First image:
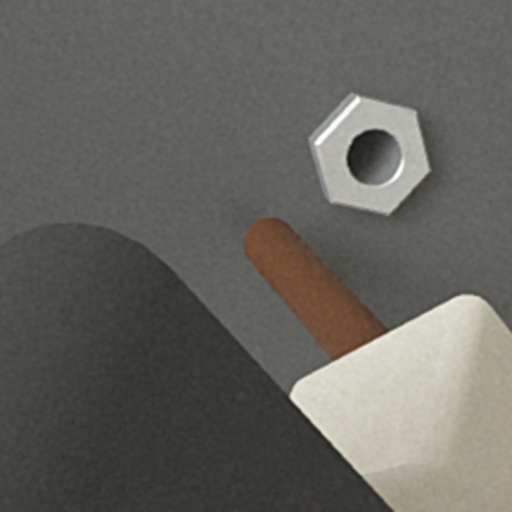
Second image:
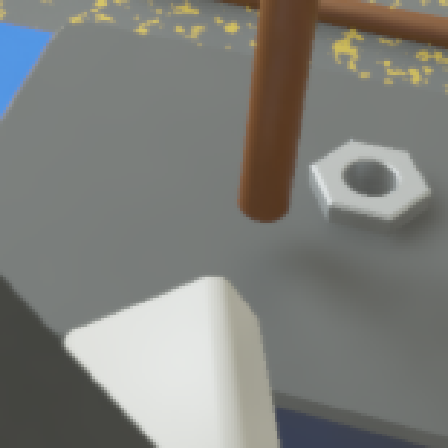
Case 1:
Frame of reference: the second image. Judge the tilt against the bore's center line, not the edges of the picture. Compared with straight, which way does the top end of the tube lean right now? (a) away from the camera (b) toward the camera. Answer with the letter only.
b
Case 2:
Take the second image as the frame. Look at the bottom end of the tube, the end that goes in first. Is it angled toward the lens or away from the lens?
away
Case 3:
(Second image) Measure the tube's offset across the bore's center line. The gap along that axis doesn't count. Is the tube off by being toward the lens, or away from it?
Toward the lens, 10 mm.
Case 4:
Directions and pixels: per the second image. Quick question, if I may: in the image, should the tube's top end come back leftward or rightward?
It should come back 2° leftward.
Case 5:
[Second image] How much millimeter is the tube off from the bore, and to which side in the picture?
12 mm to the left
